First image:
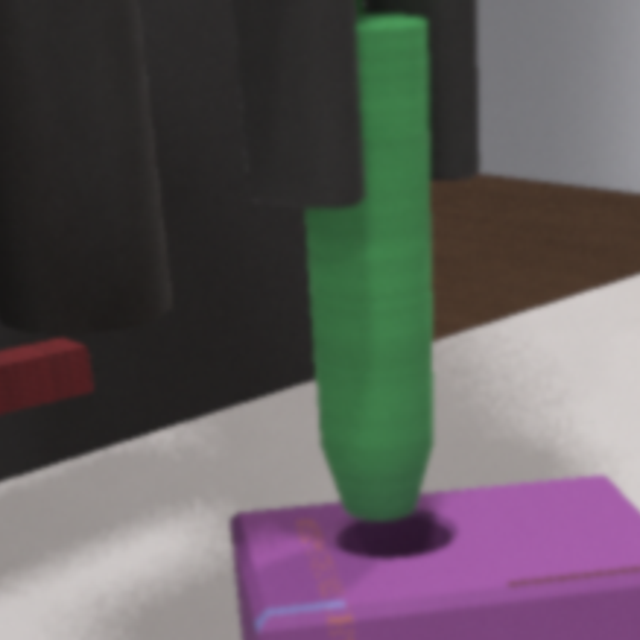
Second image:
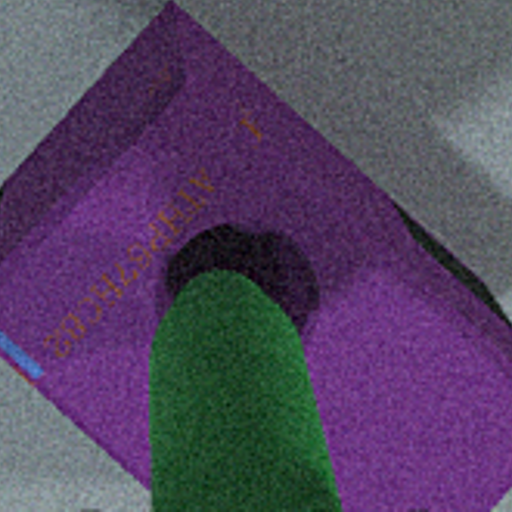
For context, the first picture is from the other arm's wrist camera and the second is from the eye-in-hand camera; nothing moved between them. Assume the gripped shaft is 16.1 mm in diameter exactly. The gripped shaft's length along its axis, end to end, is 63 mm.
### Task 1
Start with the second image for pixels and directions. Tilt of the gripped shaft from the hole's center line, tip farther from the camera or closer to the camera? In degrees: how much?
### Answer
1 degree closer

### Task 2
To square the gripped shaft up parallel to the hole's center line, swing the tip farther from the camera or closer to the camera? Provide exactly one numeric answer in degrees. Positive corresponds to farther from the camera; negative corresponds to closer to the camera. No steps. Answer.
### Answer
1

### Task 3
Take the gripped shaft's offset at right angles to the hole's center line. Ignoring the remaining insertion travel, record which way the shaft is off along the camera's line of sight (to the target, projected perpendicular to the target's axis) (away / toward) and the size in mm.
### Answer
Toward, 0.8 mm

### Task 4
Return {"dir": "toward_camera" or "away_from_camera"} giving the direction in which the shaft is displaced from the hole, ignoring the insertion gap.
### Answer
{"dir": "toward_camera"}

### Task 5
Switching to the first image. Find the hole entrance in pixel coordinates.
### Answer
(393, 532)

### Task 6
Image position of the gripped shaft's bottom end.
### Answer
(380, 505)

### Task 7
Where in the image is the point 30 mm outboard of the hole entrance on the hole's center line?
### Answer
(383, 327)

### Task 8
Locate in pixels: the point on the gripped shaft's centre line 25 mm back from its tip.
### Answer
(372, 332)

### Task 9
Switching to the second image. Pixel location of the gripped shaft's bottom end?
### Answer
(221, 316)

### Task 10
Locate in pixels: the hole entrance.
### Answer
(237, 300)

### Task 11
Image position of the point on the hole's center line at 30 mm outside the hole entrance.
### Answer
(267, 449)

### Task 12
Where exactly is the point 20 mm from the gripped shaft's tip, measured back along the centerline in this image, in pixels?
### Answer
(233, 419)

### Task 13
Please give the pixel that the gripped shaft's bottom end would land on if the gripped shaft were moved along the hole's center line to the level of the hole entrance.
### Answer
(217, 296)

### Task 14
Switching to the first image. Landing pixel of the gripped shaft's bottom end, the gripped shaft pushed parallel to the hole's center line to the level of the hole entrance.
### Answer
(381, 537)
